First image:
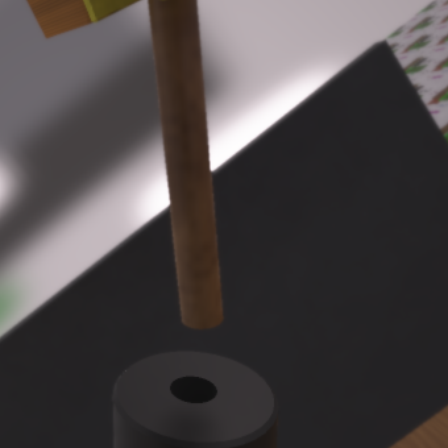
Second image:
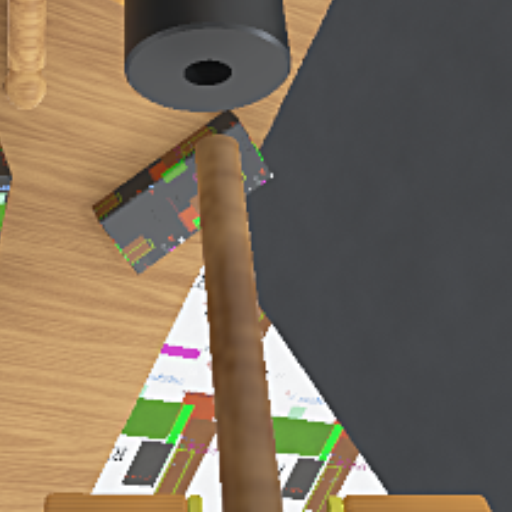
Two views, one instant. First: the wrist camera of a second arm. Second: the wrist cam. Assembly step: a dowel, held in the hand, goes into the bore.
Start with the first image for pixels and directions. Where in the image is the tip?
(202, 318)

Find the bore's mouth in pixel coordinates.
(193, 389)

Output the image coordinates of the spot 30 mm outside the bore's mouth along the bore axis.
(198, 81)

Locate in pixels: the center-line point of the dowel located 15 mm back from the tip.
(188, 173)

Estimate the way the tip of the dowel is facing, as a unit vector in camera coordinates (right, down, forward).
[0.13, 0.96, 0.26]

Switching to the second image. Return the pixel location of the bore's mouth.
(207, 73)

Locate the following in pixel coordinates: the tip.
(216, 147)

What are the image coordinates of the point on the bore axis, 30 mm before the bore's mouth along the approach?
(232, 425)

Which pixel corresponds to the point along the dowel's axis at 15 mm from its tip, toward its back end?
(232, 307)

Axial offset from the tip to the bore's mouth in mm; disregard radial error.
7 mm

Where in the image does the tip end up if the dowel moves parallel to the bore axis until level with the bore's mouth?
(211, 81)

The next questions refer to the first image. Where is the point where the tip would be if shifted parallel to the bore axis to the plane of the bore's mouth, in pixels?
(201, 381)

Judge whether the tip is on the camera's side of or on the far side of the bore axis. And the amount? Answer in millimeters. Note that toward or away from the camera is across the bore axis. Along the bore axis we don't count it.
2 mm to the far side

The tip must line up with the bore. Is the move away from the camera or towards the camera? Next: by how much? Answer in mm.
2 mm towards

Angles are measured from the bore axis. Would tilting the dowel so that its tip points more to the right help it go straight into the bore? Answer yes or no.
no

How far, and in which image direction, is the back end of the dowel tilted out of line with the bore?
6° to the left

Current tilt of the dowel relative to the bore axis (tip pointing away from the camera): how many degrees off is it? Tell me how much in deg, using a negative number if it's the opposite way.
+5

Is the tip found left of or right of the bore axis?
Right

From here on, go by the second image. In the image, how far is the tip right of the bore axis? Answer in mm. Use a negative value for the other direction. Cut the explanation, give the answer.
0

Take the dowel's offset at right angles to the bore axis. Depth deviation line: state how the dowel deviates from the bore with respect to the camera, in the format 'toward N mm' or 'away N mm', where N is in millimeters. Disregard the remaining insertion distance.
away 2 mm

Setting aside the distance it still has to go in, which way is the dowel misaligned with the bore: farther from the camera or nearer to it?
Farther
